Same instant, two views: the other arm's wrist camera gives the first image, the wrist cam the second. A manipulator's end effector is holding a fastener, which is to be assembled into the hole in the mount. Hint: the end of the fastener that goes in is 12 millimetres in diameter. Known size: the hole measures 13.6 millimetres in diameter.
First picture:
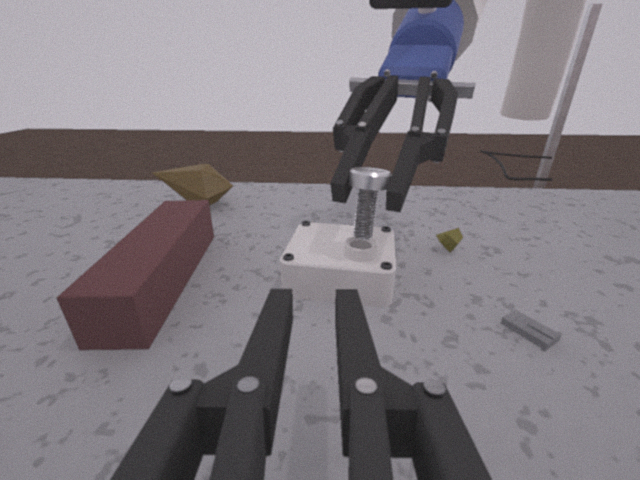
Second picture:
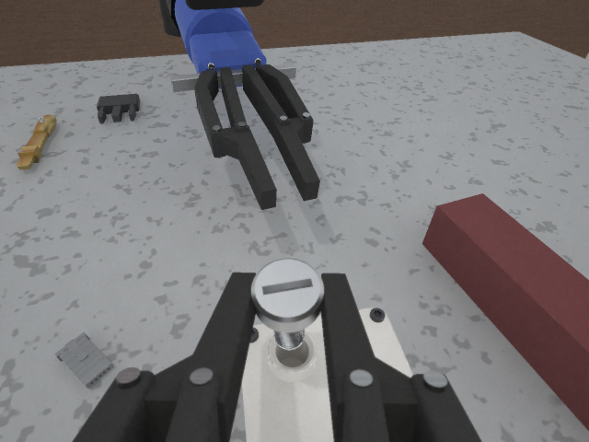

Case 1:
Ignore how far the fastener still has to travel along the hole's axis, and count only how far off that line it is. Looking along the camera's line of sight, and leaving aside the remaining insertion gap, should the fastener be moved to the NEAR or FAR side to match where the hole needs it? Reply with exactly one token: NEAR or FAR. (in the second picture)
NEAR
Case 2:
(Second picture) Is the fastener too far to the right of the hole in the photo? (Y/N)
N
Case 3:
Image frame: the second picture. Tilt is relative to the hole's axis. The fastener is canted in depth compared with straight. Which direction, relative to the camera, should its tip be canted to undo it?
Toward the camera
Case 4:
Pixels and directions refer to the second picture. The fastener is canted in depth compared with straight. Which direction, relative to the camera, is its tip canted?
Away from the camera
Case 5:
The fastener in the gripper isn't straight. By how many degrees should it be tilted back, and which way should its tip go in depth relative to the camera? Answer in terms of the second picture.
7°, tip toward the camera
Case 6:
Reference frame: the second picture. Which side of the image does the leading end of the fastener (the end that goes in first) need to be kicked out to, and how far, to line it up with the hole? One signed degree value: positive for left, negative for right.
2°
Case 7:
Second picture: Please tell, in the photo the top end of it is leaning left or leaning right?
left
